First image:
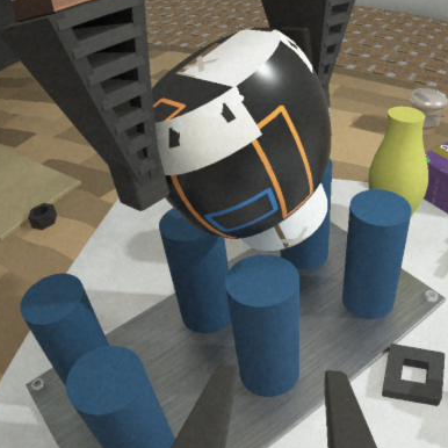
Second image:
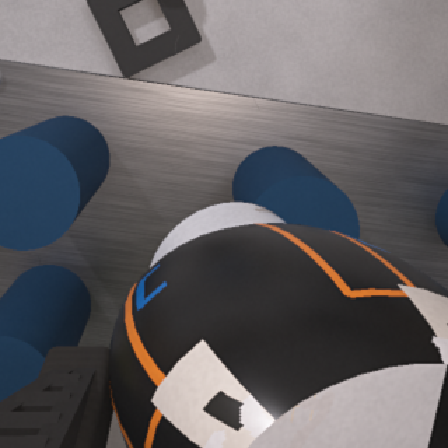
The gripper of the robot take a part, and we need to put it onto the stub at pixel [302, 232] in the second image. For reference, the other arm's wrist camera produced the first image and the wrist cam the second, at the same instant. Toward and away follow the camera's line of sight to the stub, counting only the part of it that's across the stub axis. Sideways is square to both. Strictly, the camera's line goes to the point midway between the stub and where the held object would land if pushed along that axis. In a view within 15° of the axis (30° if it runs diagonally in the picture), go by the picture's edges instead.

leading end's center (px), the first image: (281, 213)
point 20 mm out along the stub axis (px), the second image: (319, 258)
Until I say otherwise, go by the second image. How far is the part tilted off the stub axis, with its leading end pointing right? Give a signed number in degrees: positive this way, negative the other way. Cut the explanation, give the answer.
-14
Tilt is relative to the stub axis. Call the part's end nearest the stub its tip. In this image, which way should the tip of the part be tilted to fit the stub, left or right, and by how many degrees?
Right, 14 degrees
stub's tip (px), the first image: (262, 279)
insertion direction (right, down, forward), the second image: [-0.02, -0.14, 0.99]
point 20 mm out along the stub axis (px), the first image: (258, 232)
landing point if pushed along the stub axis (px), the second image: (223, 258)
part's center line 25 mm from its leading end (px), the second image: (278, 344)
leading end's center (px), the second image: (226, 279)
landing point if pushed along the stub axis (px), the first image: (282, 245)
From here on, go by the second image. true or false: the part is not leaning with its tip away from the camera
true
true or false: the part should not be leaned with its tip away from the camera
false
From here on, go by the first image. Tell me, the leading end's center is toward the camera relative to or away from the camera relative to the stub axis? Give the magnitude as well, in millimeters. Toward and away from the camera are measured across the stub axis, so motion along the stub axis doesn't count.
away, 16.3 mm
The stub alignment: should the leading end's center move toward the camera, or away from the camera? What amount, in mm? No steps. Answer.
toward, 16.3 mm
